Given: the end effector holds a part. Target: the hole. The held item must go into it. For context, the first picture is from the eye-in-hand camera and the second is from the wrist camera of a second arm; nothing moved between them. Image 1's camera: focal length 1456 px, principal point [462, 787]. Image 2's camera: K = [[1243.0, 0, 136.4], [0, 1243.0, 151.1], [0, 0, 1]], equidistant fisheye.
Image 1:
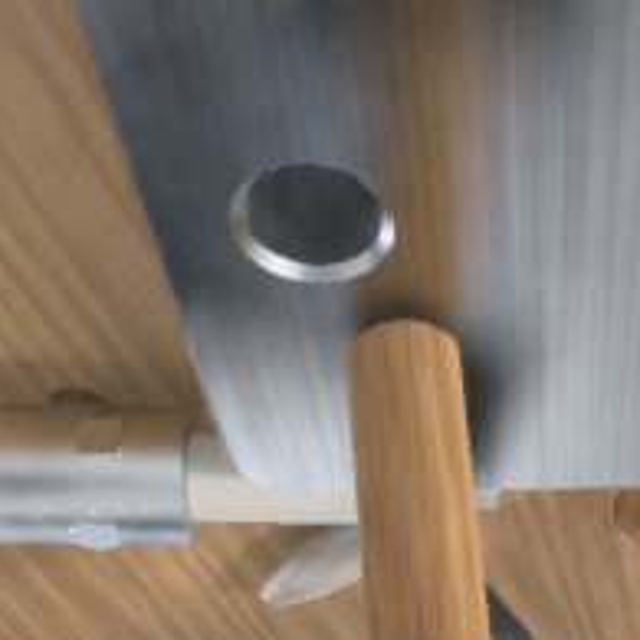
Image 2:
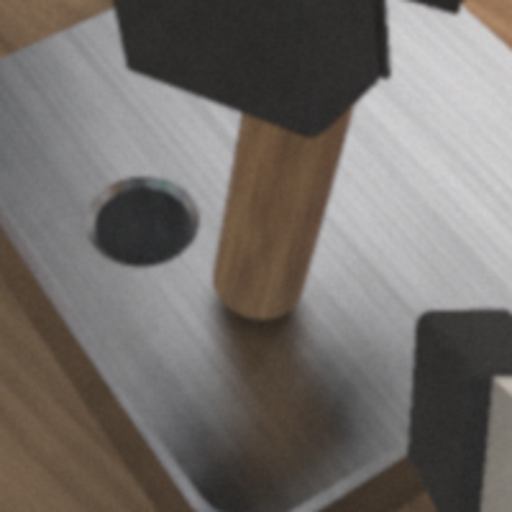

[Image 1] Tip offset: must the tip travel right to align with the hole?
no

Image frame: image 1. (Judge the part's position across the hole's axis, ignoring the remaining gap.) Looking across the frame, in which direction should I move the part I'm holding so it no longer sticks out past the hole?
To the left.

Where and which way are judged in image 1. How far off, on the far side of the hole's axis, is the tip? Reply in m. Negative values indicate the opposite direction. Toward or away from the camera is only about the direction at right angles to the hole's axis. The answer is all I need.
0.0138

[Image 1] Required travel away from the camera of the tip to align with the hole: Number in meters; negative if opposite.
-0.0138

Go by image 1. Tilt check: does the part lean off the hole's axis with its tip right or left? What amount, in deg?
6 degrees left

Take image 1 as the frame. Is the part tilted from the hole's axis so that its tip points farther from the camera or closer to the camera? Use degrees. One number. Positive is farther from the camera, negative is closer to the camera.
-1
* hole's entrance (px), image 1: [311, 226]
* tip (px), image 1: [401, 348]
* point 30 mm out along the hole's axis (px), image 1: [291, 557]
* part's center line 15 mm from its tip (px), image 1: [415, 496]
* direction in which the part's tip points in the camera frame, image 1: [-0.09, -0.94, 0.33]
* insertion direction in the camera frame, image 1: [0.01, -0.93, 0.36]
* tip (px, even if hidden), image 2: [256, 285]
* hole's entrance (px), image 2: [142, 220]
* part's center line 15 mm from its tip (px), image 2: [277, 198]
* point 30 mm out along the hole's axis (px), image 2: [129, 32]
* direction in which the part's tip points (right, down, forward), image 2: [-0.06, 0.66, 0.75]
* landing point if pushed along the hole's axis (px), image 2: [256, 288]
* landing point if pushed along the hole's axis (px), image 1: [401, 343]
